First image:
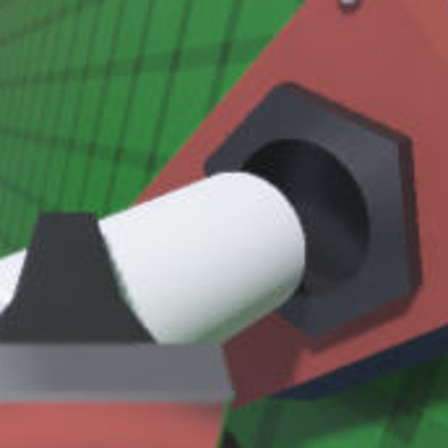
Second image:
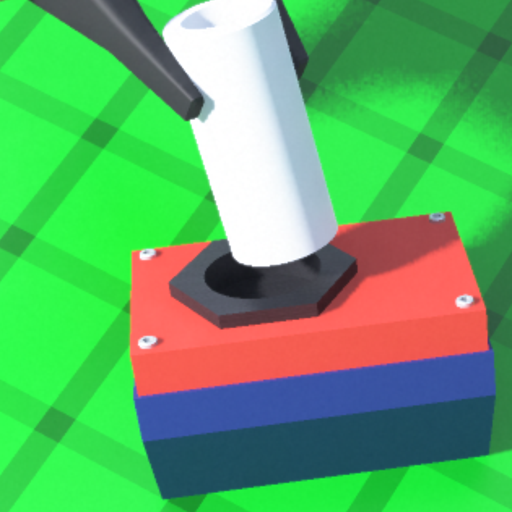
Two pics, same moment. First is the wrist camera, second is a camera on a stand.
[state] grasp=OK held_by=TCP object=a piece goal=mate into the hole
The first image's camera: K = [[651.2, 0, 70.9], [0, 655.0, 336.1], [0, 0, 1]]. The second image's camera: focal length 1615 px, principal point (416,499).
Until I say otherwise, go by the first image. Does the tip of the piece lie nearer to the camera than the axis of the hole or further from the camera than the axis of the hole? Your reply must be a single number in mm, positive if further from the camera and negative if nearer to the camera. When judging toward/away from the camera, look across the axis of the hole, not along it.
+9

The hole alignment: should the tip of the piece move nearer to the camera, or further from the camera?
nearer

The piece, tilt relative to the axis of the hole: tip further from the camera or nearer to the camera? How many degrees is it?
8.6° further
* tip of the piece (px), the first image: (238,245)
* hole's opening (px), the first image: (294,220)
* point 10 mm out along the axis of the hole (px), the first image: (266,234)
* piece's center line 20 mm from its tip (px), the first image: (185,272)
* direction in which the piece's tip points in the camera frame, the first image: [0.72, -0.37, 0.59]
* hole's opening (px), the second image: (262,270)
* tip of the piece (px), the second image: (285,239)
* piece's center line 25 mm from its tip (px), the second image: (263,165)
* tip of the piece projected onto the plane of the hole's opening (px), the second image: (289,269)
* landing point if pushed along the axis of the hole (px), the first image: (268,230)

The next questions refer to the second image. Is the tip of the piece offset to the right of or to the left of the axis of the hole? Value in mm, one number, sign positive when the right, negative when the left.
+8
